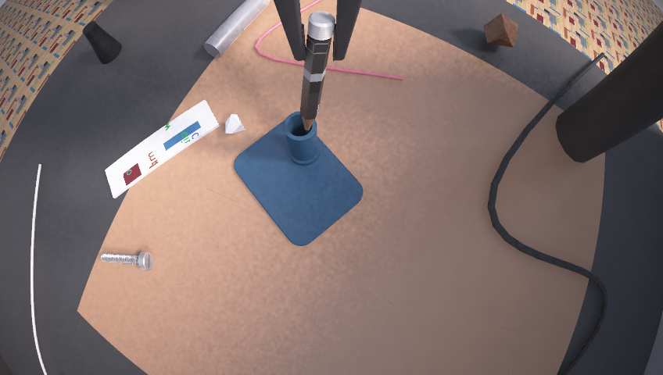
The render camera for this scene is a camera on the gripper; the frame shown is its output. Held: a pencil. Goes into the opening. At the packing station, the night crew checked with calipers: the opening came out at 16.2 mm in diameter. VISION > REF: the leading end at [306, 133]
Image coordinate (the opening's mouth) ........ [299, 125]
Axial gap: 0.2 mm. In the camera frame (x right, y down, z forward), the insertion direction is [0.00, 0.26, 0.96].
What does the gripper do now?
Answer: Tilt the pencil's tail end 8 deg left and 5 deg toward the camera, pivoting on its leading end. Move the pencil 3 mm left and 6 mm away from the camera. Then guide it straight in.
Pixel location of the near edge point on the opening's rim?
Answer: [301, 136]
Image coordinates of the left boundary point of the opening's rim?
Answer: [287, 127]
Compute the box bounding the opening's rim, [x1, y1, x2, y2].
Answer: [287, 114, 312, 136]
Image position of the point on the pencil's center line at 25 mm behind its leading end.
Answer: [309, 110]
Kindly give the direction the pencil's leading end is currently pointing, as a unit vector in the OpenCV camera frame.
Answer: [-0.12, 0.36, 0.93]
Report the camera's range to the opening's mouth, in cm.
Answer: 19.4 cm
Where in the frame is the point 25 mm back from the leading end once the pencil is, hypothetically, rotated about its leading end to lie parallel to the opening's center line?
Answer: [304, 113]
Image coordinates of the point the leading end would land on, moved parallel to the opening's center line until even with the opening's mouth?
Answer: [306, 133]
